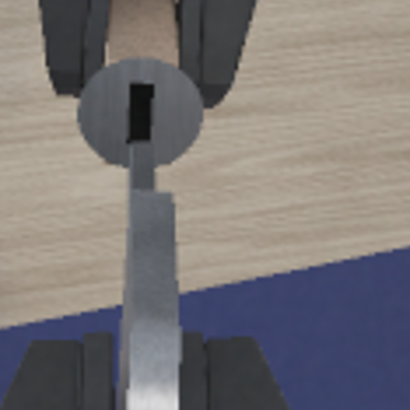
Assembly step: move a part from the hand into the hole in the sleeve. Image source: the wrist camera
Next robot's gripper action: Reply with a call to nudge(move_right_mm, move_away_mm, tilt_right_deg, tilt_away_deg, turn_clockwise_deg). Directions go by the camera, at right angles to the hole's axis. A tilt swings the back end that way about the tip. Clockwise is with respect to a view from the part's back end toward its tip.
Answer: nudge(0.0, 0.1, 0, 0, 0)
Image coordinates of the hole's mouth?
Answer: (140, 114)
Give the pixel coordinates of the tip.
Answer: (140, 158)
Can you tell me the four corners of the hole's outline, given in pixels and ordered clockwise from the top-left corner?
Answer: (130, 82), (154, 83), (150, 145), (126, 144)
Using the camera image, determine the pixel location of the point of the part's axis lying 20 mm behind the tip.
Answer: (141, 272)
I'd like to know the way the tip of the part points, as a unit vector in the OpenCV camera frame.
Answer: [0.00, -0.48, 0.88]
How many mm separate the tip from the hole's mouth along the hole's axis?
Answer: 9.6 mm
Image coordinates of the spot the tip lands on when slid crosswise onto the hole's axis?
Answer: (140, 159)
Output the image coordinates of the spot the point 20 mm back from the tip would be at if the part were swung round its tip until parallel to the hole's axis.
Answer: (141, 272)
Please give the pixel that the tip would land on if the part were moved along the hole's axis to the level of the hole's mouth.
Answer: (140, 113)
